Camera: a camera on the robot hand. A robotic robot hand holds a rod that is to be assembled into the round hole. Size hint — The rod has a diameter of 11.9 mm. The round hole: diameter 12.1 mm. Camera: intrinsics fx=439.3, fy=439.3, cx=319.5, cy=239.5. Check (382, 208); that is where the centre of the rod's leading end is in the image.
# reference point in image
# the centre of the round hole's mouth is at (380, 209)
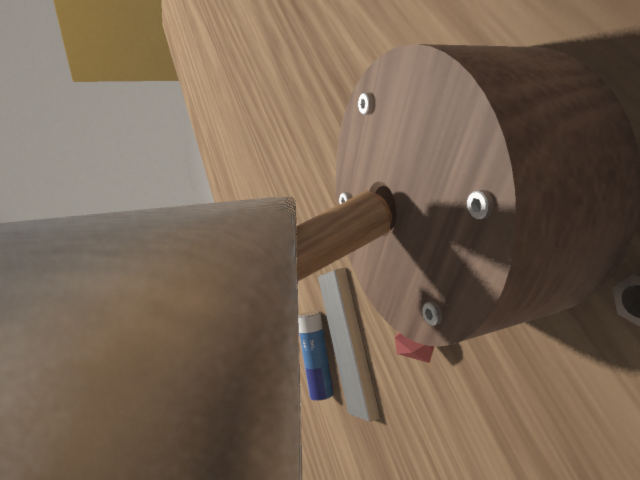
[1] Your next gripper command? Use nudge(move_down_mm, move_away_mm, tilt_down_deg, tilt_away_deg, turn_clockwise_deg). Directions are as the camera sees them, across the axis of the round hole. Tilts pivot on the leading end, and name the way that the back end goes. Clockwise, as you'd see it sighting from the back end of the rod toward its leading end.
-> nudge(0.0, 4.8, -18, -7, 0)
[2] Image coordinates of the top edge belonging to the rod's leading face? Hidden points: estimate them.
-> (376, 194)
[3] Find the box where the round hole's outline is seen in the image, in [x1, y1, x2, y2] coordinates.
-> [369, 186, 393, 231]
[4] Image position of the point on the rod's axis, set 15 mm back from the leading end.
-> (331, 235)
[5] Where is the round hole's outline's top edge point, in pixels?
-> (377, 186)
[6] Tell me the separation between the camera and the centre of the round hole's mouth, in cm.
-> 11.7 cm
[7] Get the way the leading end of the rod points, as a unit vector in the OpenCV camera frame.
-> [0.86, -0.45, 0.23]
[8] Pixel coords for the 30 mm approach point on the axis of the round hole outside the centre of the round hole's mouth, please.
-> (272, 224)
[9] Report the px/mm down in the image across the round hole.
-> 3.8
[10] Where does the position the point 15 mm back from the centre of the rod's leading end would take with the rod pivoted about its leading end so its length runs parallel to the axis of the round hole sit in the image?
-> (328, 216)
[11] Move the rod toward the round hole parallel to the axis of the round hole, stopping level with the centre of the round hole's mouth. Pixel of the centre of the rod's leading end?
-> (390, 207)
